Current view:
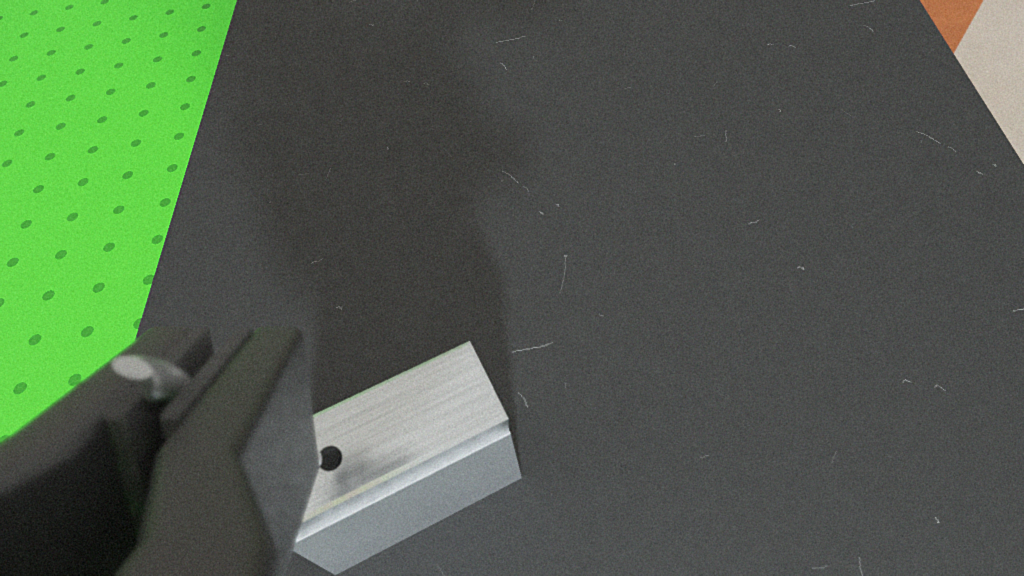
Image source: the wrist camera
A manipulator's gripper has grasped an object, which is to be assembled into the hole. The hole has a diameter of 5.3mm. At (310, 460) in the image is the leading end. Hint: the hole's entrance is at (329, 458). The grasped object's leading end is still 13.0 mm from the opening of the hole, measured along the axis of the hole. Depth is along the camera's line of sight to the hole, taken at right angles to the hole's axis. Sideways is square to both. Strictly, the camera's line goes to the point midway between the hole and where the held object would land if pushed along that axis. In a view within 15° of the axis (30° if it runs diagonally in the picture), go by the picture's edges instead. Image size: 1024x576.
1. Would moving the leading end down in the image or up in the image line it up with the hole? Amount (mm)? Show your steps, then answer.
Leading end at (310, 460), hole at (329, 458)
Gap along the axis ≈ 13.0 mm
Pushed straight in, it lands at (327, 469)
Its miss has a component of 10.8 px down in the image
Scale that way ≈ 5.09 px/mm
Offset = 10.8 / 5.09 = 2.1 mm
Final answer: 2.1 mm up

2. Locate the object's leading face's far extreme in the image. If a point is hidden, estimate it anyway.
(302, 456)

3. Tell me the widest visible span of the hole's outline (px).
27

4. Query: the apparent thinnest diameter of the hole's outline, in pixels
24

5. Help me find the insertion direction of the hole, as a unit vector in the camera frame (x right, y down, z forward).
[0.00, 0.39, 0.92]

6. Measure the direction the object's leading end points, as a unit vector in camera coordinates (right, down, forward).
[0.00, 0.39, 0.92]

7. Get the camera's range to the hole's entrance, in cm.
15.0 cm

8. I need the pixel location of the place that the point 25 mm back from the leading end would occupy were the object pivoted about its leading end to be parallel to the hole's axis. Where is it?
(266, 437)
